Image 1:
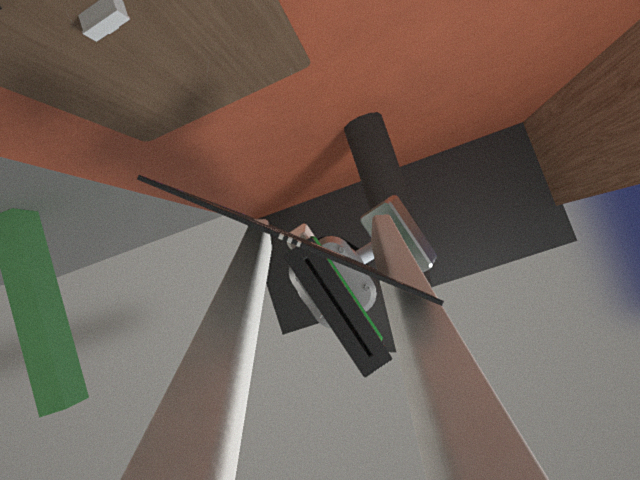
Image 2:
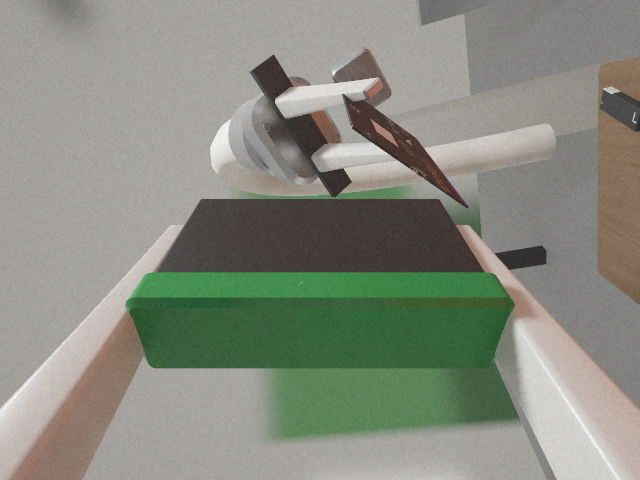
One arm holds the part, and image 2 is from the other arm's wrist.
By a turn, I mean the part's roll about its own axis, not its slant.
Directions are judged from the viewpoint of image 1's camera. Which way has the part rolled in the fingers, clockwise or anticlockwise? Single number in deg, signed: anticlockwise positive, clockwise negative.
-25
